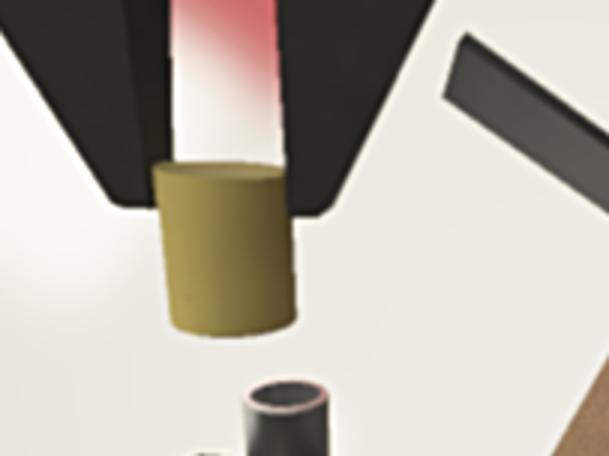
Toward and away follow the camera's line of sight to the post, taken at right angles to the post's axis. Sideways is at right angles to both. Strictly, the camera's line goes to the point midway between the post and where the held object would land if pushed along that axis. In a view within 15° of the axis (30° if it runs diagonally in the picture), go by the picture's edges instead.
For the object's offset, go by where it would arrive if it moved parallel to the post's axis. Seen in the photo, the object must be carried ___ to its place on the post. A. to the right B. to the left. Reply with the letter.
A

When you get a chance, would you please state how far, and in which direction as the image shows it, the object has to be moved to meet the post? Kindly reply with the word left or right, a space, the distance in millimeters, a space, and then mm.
right 7.2 mm

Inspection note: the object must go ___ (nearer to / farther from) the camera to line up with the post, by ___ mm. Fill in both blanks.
Nearer to, 5.9 mm
